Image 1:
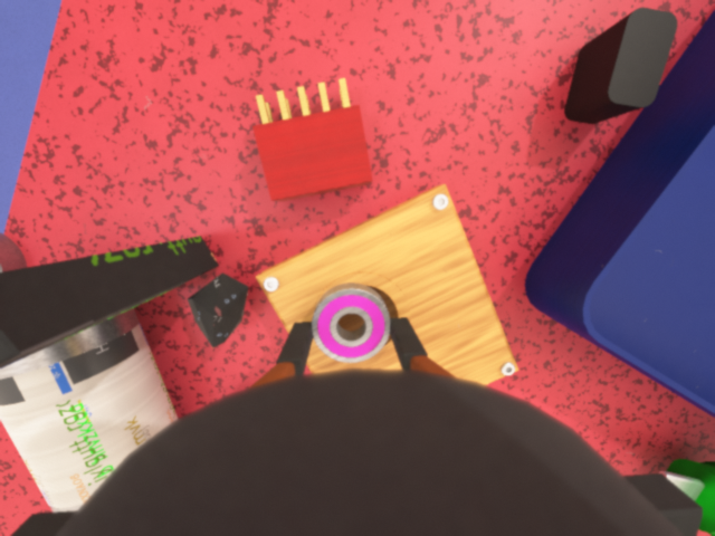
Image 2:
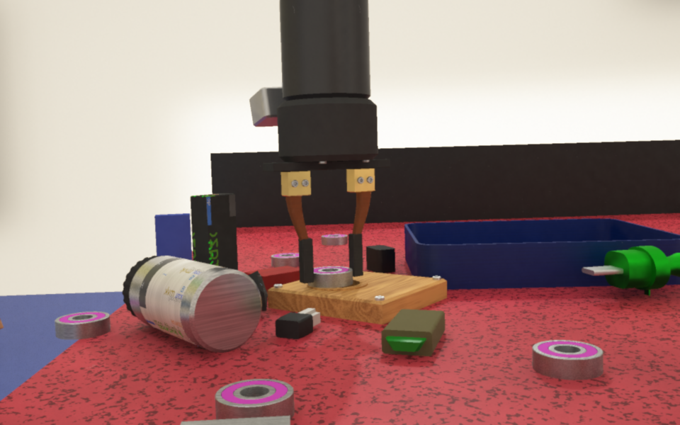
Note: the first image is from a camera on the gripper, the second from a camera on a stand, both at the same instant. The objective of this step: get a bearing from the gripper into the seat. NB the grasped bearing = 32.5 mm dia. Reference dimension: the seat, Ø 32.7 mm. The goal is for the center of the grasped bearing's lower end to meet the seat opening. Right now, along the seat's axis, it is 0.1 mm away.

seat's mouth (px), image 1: (362, 320)
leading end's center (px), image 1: (350, 317)
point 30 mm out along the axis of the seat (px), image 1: (366, 355)
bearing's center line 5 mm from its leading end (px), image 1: (351, 322)
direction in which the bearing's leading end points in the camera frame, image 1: [-0.04, -0.21, 0.98]
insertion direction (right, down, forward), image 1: [-0.04, -0.21, 0.98]
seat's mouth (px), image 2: (337, 283)
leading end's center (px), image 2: (330, 283)
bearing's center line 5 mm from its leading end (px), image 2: (330, 276)
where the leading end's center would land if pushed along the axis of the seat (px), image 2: (330, 283)
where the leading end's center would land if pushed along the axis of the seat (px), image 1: (350, 317)
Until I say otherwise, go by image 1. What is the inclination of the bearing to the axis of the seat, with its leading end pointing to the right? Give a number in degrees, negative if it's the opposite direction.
0
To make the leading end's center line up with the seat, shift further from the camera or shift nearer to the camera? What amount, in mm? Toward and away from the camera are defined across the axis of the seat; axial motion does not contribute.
2 mm further
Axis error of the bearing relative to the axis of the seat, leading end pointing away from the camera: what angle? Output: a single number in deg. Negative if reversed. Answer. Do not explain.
0
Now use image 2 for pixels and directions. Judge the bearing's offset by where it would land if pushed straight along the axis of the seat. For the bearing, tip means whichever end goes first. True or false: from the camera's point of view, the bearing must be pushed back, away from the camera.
True
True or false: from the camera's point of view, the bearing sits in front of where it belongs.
True
